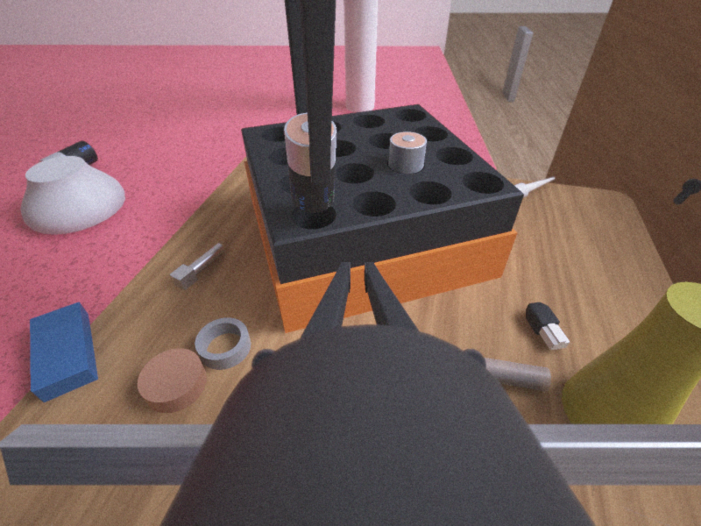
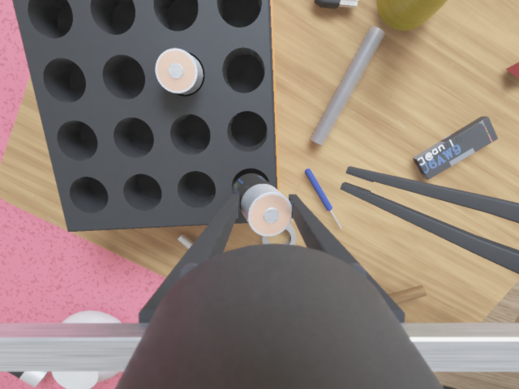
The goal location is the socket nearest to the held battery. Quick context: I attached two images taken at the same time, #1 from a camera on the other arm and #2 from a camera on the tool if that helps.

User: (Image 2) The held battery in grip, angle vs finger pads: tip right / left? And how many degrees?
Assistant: Left, 15 degrees
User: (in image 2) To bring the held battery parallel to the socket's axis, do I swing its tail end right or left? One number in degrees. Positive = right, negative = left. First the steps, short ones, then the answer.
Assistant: Tip at (250, 191)
50 mm back along its center line: (270, 215)
If it were straight, that would be at (247, 215)
The difference has a component of 23.0 px right
At about 1.81 px/mm, that's 23.0 / 1.81 = 12.7 mm
Its tail end leans asin(12.7 / 50) = 15° that way, so its tip points left
Answer: -15
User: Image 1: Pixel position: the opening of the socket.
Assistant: (313, 215)
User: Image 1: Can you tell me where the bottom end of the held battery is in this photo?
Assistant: (312, 196)
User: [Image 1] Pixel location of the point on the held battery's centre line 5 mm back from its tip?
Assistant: (312, 191)
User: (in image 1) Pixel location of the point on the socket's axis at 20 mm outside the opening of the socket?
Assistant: (311, 187)
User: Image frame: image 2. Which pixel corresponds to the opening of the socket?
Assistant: (250, 187)
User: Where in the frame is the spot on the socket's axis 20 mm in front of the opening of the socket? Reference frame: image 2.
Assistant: (250, 194)
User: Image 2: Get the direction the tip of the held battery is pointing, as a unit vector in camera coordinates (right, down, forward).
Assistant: [-0.25, -0.27, 0.93]
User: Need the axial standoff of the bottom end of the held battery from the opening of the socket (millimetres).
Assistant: 13.6 mm
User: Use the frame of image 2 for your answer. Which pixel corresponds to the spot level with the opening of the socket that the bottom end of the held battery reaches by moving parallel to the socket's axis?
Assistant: (251, 186)
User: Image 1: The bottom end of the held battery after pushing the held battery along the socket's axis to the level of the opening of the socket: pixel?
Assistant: (314, 215)
